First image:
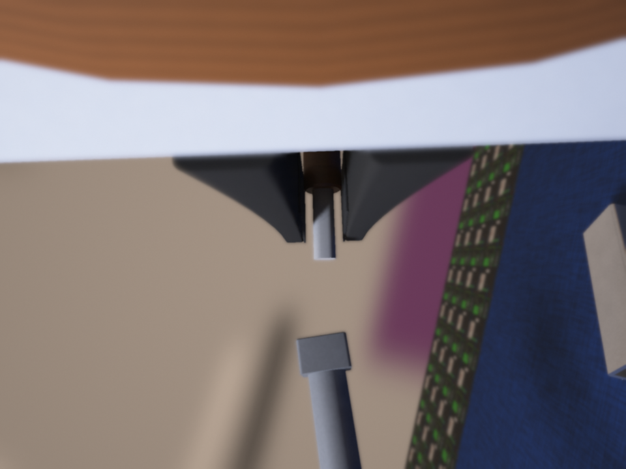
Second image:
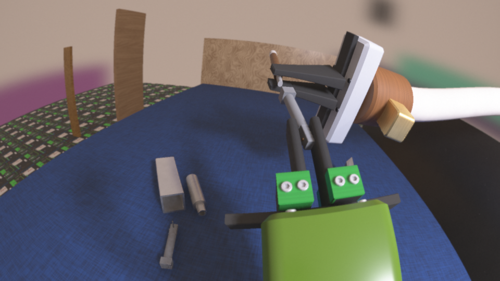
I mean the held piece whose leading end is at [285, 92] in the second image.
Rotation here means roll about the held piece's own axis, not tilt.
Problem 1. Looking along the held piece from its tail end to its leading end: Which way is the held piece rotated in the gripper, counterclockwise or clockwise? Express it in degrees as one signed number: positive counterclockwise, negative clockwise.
-14.8

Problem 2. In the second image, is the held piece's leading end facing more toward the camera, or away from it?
away

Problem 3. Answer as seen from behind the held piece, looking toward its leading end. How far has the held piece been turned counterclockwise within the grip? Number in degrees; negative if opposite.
-14.8
